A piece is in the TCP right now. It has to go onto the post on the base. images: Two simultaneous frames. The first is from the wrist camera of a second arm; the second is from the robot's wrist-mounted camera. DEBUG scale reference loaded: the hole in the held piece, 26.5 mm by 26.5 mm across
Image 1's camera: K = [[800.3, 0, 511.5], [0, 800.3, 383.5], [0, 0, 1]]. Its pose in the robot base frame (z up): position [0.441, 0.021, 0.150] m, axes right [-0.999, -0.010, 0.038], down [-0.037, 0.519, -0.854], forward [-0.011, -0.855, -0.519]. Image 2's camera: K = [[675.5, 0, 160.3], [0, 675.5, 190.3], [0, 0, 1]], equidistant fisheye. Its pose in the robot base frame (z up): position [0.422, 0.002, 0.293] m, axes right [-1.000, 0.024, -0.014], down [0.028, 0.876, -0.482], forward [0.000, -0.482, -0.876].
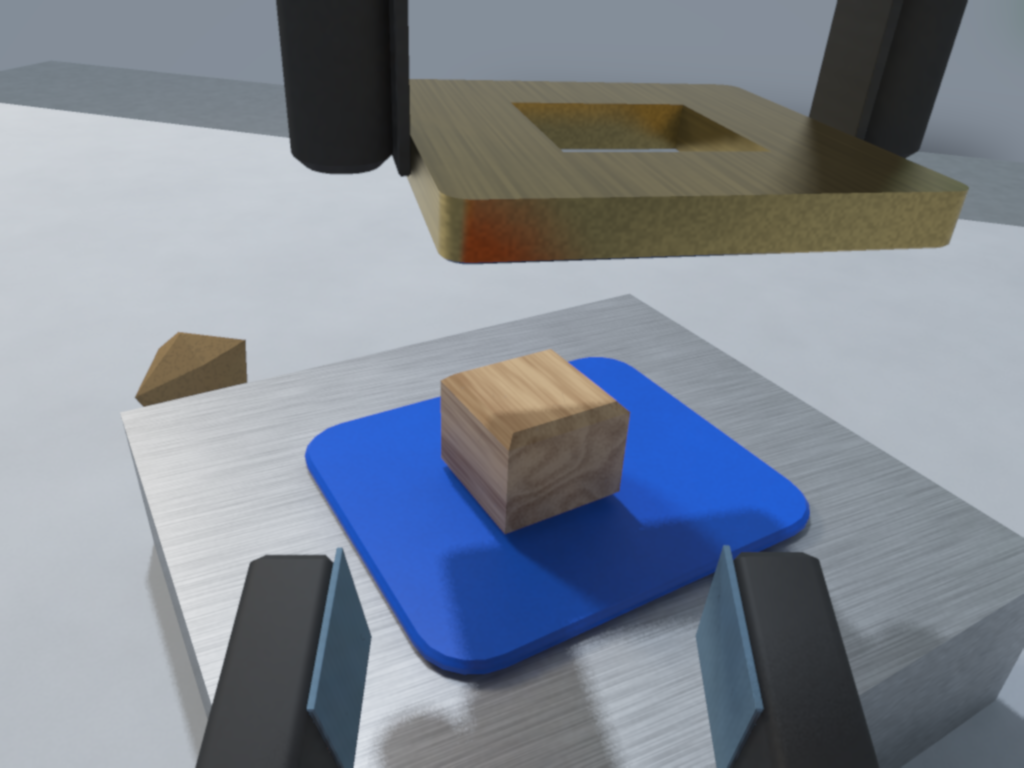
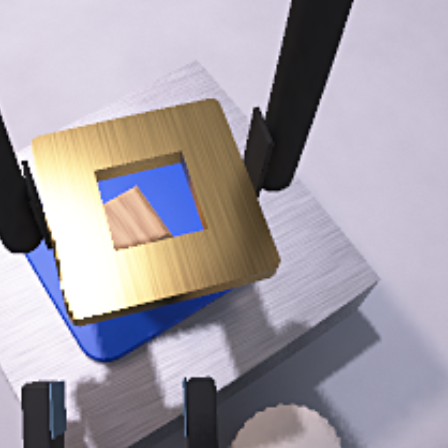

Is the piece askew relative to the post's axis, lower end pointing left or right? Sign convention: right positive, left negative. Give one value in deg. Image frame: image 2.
-1
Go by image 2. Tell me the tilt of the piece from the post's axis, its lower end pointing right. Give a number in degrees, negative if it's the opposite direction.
-1
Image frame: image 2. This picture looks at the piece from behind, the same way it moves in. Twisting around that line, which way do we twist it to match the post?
Counterclockwise.
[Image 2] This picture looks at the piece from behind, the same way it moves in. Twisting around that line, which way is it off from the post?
Clockwise.
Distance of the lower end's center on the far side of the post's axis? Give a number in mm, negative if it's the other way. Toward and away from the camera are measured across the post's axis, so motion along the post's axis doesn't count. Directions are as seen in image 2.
-18
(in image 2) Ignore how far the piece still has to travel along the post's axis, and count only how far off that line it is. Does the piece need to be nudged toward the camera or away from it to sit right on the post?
Away from it
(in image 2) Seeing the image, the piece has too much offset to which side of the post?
The right
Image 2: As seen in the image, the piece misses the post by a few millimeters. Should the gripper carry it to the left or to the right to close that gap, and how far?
To the left, 8 mm
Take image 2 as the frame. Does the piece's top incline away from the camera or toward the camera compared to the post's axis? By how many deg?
Away, 1 degree
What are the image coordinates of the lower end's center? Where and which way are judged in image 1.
(624, 174)
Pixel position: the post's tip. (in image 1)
(533, 387)
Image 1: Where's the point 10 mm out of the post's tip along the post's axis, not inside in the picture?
(536, 339)
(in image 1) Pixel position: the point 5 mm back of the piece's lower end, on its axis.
(629, 137)
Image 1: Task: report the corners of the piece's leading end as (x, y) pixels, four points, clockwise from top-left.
(383, 122), (725, 124), (960, 248), (442, 266)
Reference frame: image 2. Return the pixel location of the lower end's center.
(149, 210)
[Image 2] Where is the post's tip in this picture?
(125, 225)
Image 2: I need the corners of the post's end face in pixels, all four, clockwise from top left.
(84, 217), (135, 189), (166, 233), (115, 263)
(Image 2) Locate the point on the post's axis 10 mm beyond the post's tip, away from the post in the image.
(123, 213)
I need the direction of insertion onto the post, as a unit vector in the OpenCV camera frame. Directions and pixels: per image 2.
[0.01, 0.48, 0.88]
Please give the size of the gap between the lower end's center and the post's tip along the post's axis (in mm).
45 mm
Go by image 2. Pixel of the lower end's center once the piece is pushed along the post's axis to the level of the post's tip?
(153, 268)
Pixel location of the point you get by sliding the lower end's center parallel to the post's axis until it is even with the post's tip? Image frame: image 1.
(594, 443)
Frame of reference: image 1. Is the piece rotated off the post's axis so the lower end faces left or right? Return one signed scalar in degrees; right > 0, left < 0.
-1
